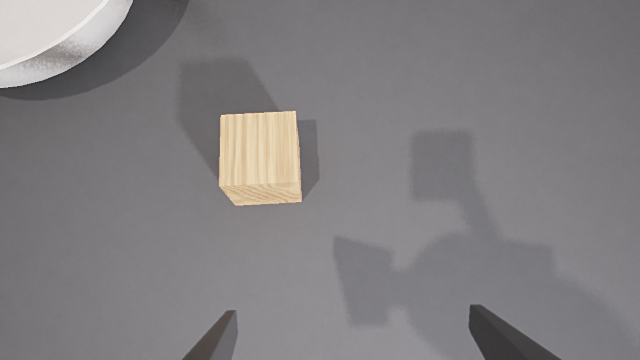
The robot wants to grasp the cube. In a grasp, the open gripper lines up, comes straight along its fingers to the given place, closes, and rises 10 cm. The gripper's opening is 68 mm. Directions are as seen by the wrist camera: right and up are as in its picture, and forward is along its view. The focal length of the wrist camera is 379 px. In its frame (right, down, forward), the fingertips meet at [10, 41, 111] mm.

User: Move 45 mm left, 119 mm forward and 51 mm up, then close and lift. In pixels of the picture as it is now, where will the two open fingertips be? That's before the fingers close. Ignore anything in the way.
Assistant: [205, 164] and [317, 161]

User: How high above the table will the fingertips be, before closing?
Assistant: 27 mm

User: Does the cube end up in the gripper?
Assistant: Yes.

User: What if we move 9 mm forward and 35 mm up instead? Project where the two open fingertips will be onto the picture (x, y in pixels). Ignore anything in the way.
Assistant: [243, 198] and [457, 193]

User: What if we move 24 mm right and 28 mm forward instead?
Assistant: [318, 291] and [503, 287]

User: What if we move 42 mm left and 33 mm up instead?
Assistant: [93, 207] and [325, 202]

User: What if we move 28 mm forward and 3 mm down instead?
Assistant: [253, 301] and [439, 297]

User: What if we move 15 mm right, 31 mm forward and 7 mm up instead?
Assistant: [295, 272] and [476, 267]
